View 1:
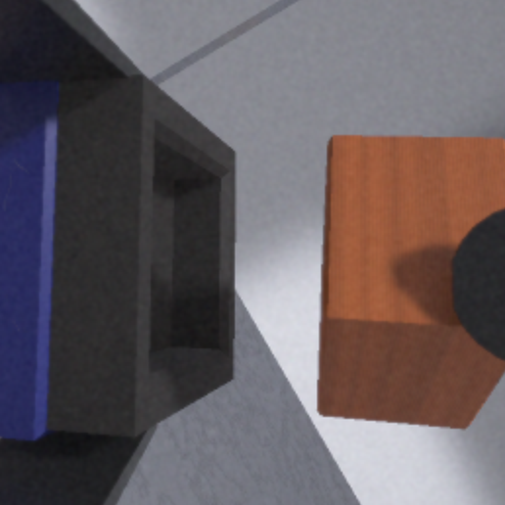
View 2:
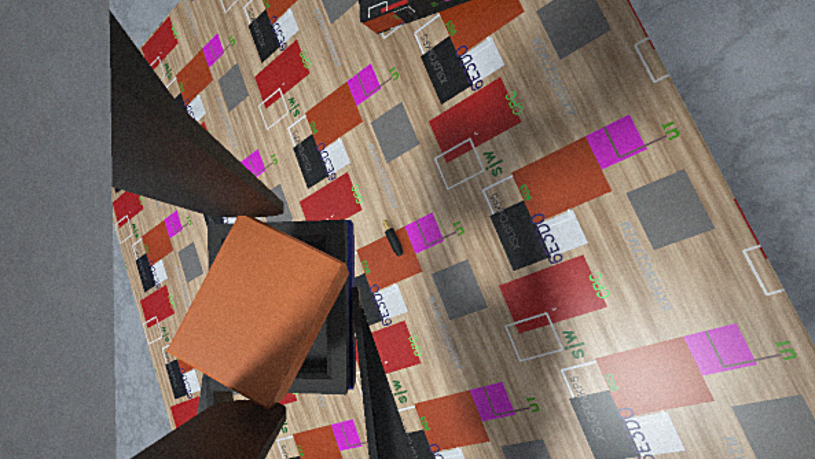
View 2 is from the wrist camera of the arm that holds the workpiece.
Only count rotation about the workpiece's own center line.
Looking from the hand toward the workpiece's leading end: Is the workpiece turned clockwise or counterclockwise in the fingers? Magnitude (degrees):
Clockwise, 28°
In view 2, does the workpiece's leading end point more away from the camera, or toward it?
Away
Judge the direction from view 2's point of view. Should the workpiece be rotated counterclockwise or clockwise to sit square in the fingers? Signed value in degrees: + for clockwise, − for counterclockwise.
-28
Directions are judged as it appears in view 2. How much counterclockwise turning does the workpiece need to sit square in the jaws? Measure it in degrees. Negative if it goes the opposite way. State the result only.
28
